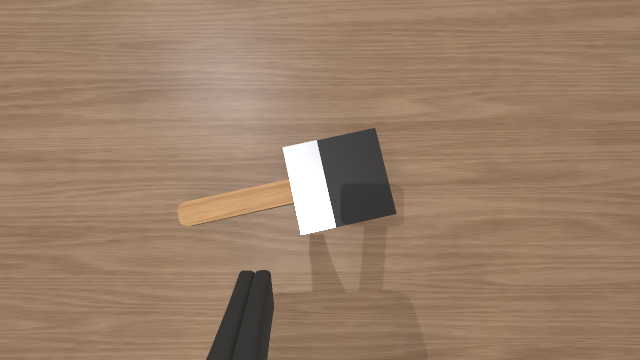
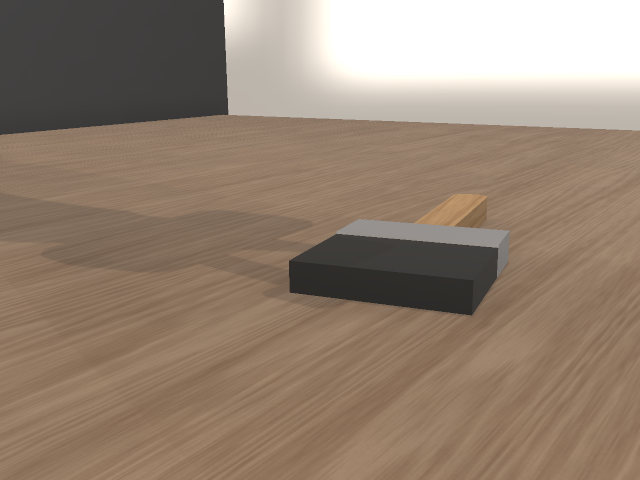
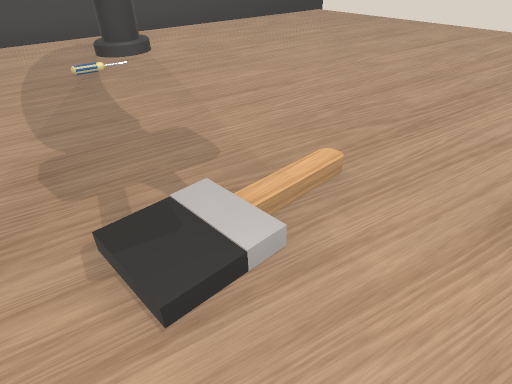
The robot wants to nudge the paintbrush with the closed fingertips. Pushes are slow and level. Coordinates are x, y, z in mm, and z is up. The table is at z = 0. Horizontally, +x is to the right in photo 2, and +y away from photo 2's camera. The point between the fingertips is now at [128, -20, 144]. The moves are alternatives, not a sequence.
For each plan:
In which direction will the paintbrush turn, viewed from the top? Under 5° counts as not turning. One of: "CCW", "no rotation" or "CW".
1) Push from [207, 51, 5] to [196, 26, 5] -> no rotation
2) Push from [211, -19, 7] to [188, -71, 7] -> CW
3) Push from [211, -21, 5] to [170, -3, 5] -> CCW
